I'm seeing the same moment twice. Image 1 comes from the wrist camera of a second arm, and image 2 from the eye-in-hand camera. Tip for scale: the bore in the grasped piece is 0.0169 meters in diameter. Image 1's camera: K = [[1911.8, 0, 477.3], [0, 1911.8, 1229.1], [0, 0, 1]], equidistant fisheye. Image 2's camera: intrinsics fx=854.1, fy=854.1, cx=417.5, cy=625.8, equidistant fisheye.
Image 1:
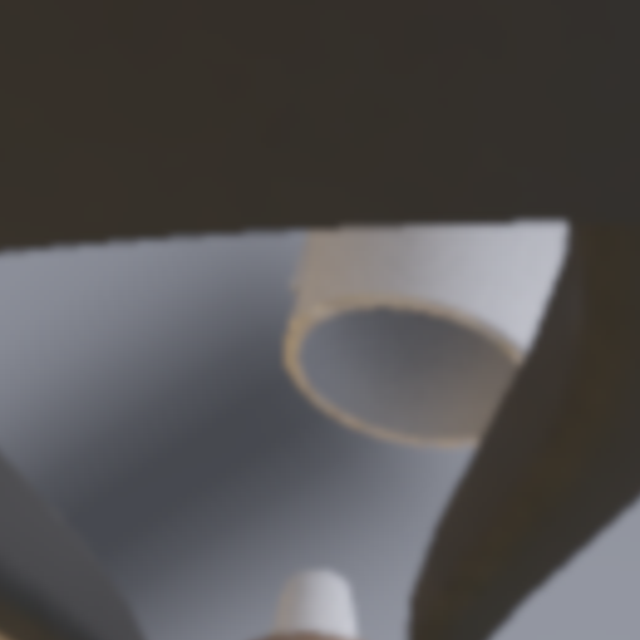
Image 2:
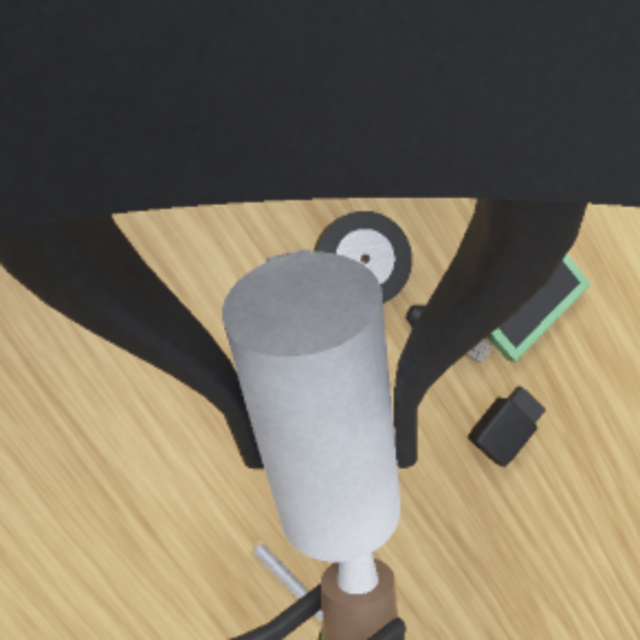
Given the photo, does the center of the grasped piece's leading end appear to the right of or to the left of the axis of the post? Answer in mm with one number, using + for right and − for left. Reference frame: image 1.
6.2
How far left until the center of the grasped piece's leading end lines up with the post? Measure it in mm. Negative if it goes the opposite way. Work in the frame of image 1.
6.2
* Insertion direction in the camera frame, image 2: [0.00, 0.71, 0.71]
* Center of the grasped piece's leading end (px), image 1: (412, 376)
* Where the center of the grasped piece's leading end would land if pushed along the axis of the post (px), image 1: (409, 510)
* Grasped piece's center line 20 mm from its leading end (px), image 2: (324, 429)
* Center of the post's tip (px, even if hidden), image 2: (355, 538)
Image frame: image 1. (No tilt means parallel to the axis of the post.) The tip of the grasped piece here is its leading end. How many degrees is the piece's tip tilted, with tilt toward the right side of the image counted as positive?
-10°
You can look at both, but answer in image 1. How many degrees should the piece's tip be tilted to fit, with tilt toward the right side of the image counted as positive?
10°
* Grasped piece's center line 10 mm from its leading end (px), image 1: (439, 272)
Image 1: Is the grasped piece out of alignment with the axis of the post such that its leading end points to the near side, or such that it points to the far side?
Far side
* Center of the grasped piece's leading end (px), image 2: (340, 511)
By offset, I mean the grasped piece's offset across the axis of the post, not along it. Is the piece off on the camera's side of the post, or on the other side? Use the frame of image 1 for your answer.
the camera's side
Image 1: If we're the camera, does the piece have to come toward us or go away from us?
away from us
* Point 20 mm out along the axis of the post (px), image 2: (350, 444)
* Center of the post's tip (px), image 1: (316, 592)
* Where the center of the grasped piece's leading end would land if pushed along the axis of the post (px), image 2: (345, 578)
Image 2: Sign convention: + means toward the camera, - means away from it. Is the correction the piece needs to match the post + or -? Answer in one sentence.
The correction is -.
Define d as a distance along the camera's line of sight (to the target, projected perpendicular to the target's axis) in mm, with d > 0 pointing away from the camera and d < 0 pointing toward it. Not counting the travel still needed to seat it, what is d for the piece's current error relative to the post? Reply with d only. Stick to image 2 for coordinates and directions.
-10.3
